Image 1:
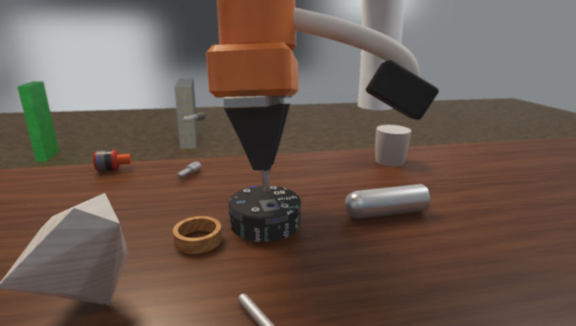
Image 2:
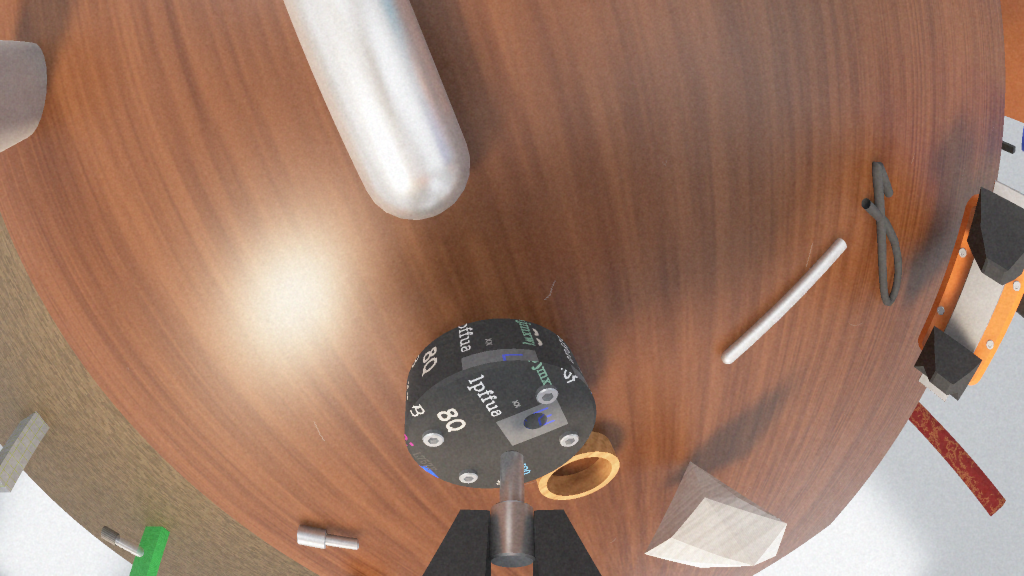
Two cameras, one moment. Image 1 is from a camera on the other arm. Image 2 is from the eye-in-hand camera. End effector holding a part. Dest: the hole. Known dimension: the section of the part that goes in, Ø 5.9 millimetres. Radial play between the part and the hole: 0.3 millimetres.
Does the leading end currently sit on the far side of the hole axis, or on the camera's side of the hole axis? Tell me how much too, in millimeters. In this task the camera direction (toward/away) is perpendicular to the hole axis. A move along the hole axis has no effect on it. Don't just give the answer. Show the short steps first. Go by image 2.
Image 2: leading end at [512, 454], hole at [535, 421]
Image 1: leading end at [266, 191], hole at [270, 205]
Let g be the gap along the axis, d the offset away from image 2's camera, and s the offset to the right in image 2
s ≈ -8.2 mm
In image 2 it looks 6.7 mm out along the axis: 0.77 g + 0.64 d + 0.03 s = 6.7
In image 1 it looks -3.1 mm across the axis (right is positive): -1.0 d + 0.05 s = -3.1
Solving: g = 6.8 mm, d = 2.7 mm
Final answer: 2.7 mm to the far side

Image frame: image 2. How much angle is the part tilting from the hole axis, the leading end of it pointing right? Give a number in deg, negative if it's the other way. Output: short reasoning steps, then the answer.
Leading end at [512, 454]
20 mm back along its center line: [512, 523]
If it were straight, that would be at [527, 520]
The difference has a component of 15.9 px left
At about 4.4 px/mm, that's 15.9 / 4.4 = 3.6 mm
Its back end leans asin(3.6 / 20) = 10° that way, so its leading end points right
Final answer: 10
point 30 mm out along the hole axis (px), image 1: [270, 166]
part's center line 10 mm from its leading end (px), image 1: [265, 178]
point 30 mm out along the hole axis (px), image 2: [564, 517]
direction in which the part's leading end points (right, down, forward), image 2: [0.00, -0.53, 0.85]
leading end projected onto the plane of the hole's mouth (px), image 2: [507, 434]
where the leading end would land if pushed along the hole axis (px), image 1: [266, 200]

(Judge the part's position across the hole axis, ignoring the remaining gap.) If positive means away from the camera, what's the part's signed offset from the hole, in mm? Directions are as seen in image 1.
+8.0 mm

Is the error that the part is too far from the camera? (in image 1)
Yes
